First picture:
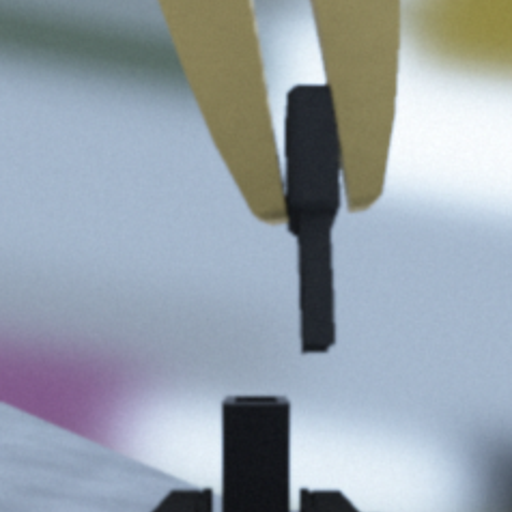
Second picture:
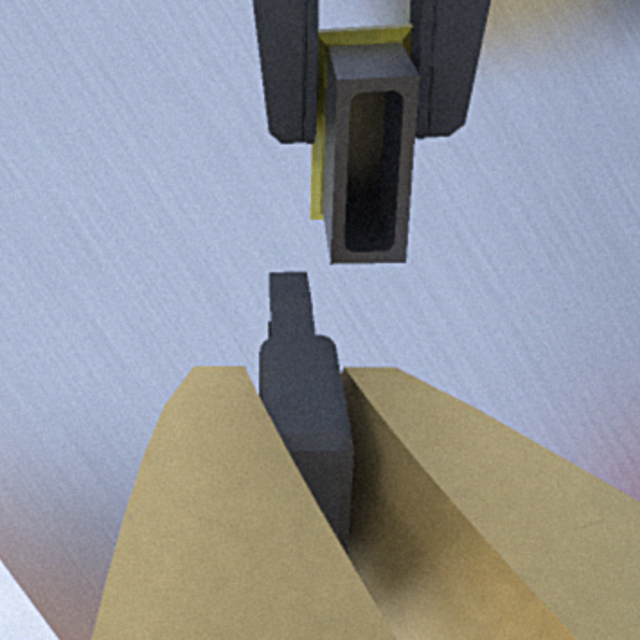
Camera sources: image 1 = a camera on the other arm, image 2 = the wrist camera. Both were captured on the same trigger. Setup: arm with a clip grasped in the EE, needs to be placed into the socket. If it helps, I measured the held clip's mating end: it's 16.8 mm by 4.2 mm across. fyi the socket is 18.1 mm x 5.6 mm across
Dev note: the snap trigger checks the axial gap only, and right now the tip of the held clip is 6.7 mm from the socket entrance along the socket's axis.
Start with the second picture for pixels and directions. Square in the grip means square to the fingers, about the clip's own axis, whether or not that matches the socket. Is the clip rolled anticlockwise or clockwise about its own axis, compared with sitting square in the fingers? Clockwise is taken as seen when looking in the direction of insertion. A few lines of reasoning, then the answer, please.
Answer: Across its leading end, its midline runs from (267, 332) to (305, 331)
Square in the fingers, that would run from (267, 330) to (305, 333)
So it's rolled about 5° anticlockwise
Answer: anticlockwise
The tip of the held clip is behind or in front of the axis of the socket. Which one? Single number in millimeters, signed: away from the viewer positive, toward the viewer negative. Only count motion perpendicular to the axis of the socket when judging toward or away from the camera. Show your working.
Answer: The second picture: leading end at (286, 331), socket at (372, 174)
The first picture: leading end at (317, 348), socket at (255, 398)
Let g be the gap along the axis, d the offset away from the second picture's camera, and s the offset to the right in the second picture
s ≈ -11.7 mm
In the second picture it looks 13.7 mm out along the axis: 0.29 g + 0.95 d + 0.14 s = 13.7
In the first picture it looks 7.4 mm out along the axis: 1.0 g + 0.05 d - 0.01 s = 7.4
Solving: g = 6.6 mm, d = 14.1 mm
Answer: 14.1
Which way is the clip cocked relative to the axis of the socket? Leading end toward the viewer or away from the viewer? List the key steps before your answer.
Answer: If it were straight, the clip would be seen about 23° from end-on
It's seen about 28° from end-on
Its back end leans 28 - 23 = 5° away from the viewer, so its leading end points toward the viewer
Answer: toward
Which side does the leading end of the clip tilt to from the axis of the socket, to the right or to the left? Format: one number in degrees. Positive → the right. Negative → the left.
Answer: -1
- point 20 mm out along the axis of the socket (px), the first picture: (255, 247)
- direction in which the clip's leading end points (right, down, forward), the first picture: [0.03, 1.00, -0.07]
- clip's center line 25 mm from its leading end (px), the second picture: (298, 455)
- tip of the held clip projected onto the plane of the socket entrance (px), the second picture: (285, 309)
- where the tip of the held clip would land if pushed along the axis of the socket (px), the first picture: (317, 393)
